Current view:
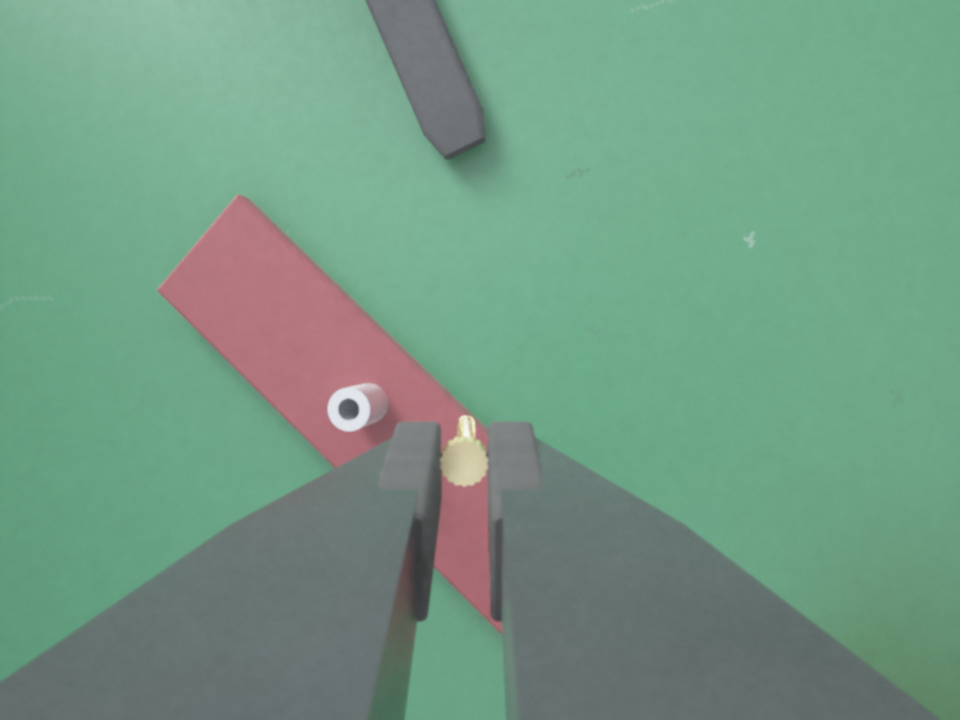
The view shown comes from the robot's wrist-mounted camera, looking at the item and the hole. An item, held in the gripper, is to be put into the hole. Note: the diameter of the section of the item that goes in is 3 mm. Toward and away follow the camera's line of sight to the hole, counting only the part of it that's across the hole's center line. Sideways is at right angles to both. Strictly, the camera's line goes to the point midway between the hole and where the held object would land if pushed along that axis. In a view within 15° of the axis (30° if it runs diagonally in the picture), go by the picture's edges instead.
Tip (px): (466, 423)
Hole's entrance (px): (348, 409)
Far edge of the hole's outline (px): (338, 413)
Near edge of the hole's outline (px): (358, 405)
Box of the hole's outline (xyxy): [337, 398, 359, 420]
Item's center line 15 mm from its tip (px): (464, 454)
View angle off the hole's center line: 19.4°
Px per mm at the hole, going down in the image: 5.3
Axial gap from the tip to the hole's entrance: 9.6 mm
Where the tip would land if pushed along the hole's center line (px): (475, 417)
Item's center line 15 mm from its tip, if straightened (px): (449, 435)
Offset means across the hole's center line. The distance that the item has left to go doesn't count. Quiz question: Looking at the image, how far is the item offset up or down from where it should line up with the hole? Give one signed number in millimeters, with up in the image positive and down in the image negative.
-10.6 mm
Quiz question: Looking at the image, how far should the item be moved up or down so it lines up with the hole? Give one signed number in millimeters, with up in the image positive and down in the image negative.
+10.6 mm
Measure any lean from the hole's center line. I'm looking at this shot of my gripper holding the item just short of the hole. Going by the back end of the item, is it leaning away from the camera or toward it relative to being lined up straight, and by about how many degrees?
Toward the camera, 3.6°
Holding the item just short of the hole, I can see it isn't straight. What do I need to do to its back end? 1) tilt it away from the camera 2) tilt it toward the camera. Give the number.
1
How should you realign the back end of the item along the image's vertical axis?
Tilt it up
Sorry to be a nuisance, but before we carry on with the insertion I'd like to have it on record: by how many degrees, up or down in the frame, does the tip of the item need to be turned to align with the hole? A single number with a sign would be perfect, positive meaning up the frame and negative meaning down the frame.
-13.8°
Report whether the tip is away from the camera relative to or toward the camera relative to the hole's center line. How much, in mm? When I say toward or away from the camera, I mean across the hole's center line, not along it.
Toward, 21.8 mm
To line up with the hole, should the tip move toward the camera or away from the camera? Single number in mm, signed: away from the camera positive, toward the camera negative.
21.8
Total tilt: 14.2°
